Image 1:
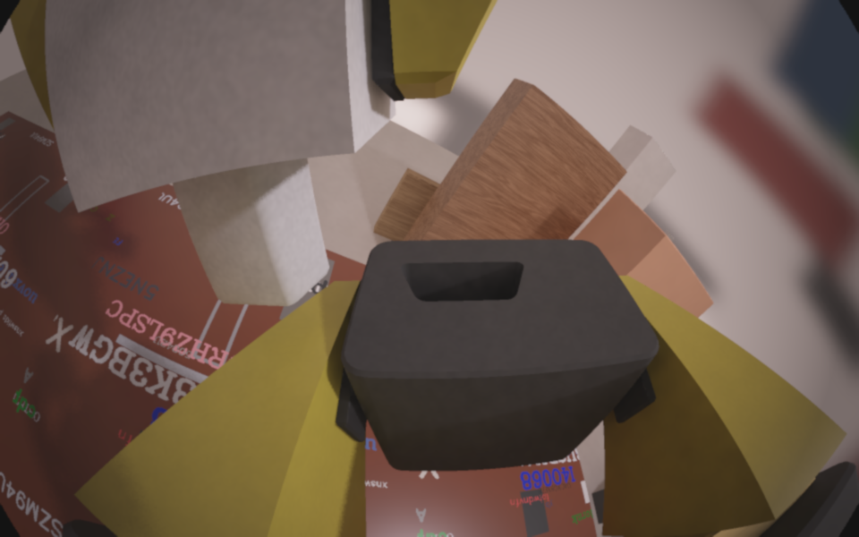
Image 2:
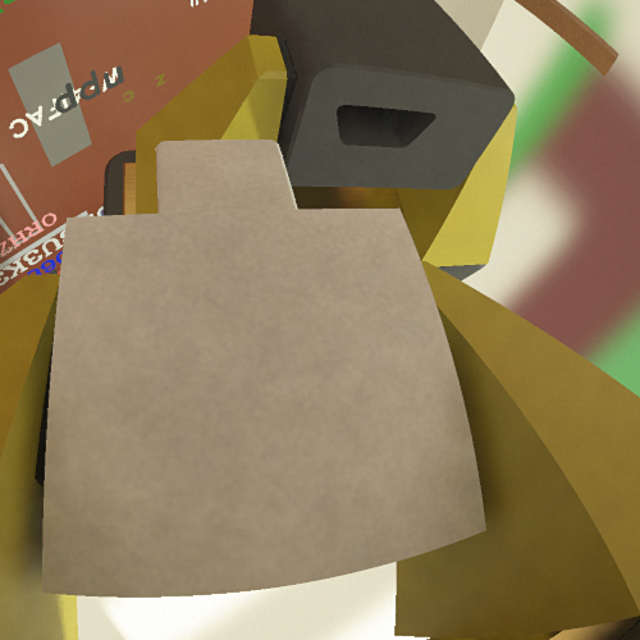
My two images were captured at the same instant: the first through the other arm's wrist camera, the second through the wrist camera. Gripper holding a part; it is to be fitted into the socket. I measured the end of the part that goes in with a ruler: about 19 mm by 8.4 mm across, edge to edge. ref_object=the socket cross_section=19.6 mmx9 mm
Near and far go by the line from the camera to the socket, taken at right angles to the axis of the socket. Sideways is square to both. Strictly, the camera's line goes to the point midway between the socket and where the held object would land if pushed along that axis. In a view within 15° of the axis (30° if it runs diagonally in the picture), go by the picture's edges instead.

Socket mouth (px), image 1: [464, 280]
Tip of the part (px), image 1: [264, 286]
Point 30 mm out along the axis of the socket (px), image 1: [470, 57]
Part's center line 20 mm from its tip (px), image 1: [223, 151]
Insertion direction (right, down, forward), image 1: [0.03, 0.80, 0.60]
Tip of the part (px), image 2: [216, 158]
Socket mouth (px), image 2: [382, 128]
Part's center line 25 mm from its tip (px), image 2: [237, 299]
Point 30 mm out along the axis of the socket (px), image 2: [446, 287]
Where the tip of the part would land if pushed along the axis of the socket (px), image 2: [214, 144]
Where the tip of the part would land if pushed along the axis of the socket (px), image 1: [271, 302]

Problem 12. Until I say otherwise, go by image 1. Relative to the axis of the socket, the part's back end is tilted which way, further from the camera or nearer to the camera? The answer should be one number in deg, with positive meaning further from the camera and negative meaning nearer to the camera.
2

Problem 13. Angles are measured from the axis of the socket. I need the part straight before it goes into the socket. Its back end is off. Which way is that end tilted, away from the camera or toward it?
Away from the camera.

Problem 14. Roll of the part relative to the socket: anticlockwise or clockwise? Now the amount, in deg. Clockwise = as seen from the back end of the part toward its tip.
0°

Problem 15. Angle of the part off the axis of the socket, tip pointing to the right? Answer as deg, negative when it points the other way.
-1

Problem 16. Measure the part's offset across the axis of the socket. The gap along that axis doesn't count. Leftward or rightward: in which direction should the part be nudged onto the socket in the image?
Rightward

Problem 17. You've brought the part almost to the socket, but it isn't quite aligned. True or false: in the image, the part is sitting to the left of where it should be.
True
